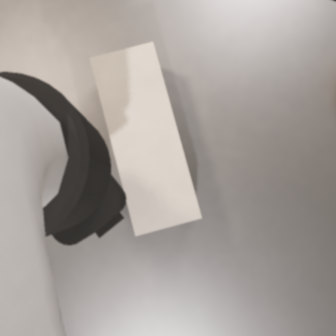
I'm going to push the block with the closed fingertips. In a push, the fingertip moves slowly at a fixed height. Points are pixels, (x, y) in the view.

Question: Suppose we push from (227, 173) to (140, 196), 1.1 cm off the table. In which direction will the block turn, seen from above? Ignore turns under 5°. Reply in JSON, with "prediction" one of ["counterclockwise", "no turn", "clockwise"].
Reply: {"prediction": "clockwise"}
